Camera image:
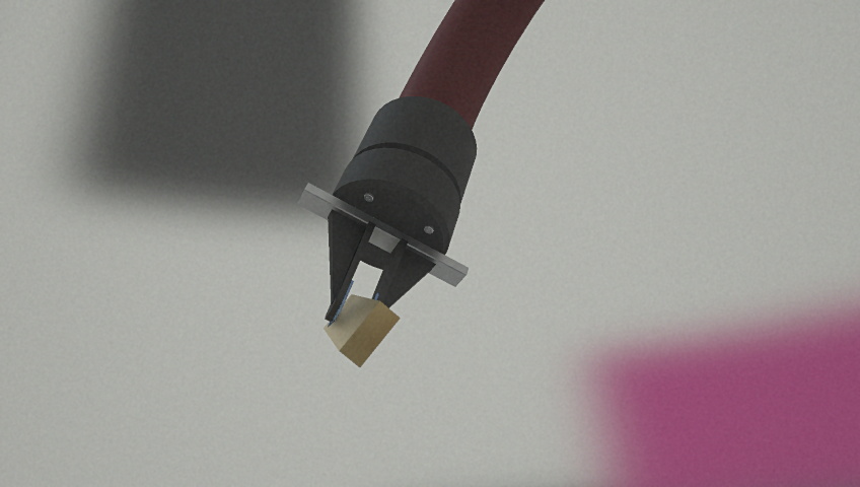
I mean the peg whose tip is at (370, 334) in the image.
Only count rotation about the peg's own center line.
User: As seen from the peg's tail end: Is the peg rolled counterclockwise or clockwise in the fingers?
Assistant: counterclockwise

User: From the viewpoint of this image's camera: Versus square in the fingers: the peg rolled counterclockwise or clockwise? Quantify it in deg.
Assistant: clockwise, 13 degrees

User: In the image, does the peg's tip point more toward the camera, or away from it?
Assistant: toward

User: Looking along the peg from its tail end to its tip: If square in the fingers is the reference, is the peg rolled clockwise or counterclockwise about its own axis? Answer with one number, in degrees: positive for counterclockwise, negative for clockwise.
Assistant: +13

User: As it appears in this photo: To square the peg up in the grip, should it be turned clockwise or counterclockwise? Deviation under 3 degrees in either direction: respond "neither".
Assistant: counterclockwise
